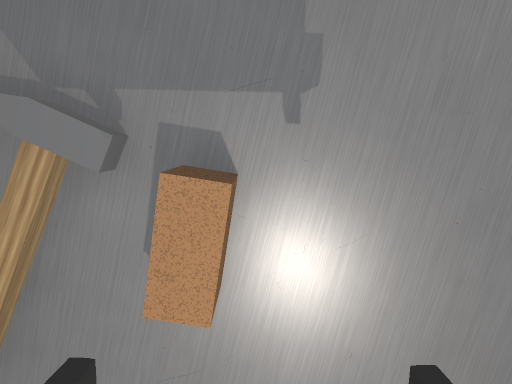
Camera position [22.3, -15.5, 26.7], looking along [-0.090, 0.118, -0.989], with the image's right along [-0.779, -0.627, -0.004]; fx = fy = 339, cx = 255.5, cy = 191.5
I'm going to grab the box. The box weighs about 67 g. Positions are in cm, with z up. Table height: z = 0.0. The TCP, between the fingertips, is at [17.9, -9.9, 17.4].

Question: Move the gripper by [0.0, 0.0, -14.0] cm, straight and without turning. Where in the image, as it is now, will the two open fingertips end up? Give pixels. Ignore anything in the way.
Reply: [188, 241] and [321, 243]

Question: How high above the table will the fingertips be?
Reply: 3.4 cm

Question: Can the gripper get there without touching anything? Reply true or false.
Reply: false

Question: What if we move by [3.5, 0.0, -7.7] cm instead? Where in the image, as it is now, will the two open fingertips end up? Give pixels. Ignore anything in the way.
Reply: [111, 235] and [293, 239]

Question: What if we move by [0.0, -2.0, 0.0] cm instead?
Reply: [134, 328] and [452, 334]

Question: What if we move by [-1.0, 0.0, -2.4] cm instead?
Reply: [148, 346] and [399, 351]

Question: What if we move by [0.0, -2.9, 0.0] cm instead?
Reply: [152, 305] and [474, 312]

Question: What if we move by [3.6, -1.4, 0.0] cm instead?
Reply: [23, 268] and [350, 275]
